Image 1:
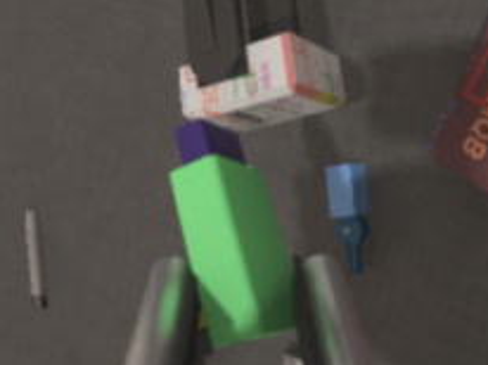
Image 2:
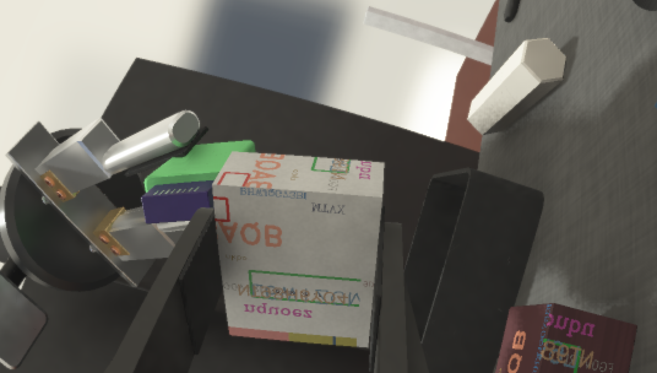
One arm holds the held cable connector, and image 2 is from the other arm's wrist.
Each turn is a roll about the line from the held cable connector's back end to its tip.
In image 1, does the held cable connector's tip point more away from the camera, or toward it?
Away
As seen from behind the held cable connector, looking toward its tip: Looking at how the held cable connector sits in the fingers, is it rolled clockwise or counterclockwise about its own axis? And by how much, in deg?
Counterclockwise, 29°
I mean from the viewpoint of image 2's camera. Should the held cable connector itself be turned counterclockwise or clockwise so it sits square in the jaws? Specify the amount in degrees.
Counterclockwise, 29°
